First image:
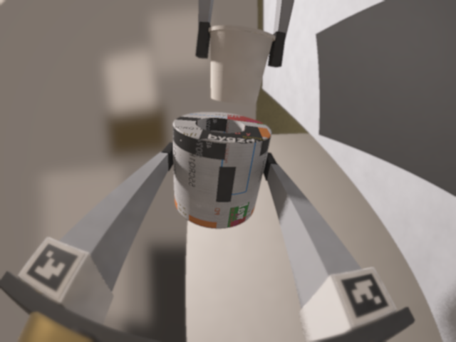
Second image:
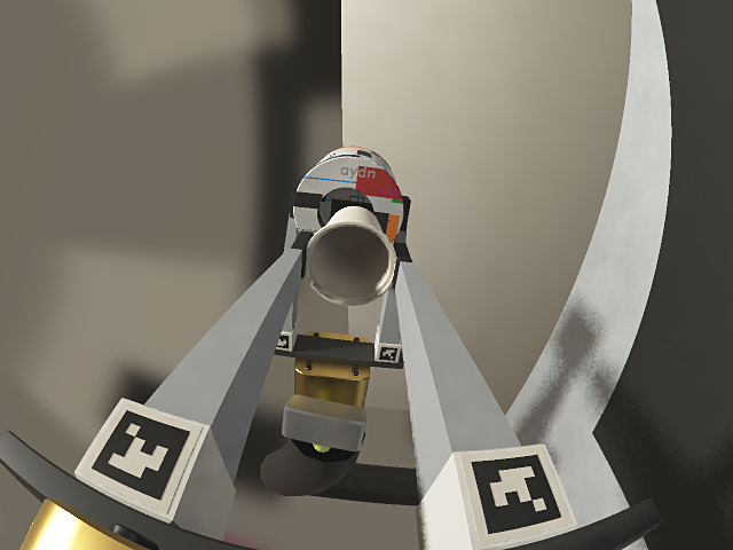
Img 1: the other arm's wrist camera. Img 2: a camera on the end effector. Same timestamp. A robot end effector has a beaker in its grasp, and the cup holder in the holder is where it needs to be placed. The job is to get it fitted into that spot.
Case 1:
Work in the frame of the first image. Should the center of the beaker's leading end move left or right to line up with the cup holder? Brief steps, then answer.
Tip at (233, 99), cup holder at (220, 124)
Gap along the axis ≈ 16.8 mm
Pushed straight in, it lands at (230, 126)
Its miss has a component of 9.6 px right
Scale that way ≈ 1.64 px/mm
Offset = 9.6 / 1.64 = 5.9 mm
Answer: Left
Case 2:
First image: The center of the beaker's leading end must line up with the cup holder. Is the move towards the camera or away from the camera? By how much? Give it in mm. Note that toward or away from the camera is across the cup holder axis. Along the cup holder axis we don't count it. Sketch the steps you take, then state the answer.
The first image: tip at (233, 99), cup holder at (220, 124)
The second image: tip at (354, 231), cup holder at (345, 215)
Let g be the gap along the axis, d the offset away from the first image's camera, and s the offset to the right in the first image
s ≈ 5.9 mm
In the first image it looks 15.4 mm out along the axis: 0.96 g + 0.29 d - 0.01 s = 15.4
In the second image it looks 6.9 mm out along the axis: 0.31 g - 0.95 d - 0.09 s = 6.9
Solving: g = 16.8 mm, d = -2.3 mm
Answer: 2.3 mm away
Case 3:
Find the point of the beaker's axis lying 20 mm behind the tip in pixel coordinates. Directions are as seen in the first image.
(237, 65)
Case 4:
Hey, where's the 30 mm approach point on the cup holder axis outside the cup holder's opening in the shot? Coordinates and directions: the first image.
(226, 75)
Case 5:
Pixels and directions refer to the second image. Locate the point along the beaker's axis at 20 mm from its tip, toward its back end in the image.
(352, 246)
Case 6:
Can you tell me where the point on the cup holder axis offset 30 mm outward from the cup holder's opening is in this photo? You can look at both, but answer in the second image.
(341, 234)
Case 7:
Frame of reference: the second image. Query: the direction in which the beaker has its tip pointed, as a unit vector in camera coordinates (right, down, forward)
[0.01, -0.46, 0.89]
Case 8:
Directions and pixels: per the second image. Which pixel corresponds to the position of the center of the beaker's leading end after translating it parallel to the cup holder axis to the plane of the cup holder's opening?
(355, 220)
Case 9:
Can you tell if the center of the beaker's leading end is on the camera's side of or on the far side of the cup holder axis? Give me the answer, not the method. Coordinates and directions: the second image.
Far side
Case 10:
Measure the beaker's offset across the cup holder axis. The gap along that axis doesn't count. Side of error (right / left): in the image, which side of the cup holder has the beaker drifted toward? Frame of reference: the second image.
Right
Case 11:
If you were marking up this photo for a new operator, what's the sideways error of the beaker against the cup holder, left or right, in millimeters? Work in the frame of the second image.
Right, 6.0 mm
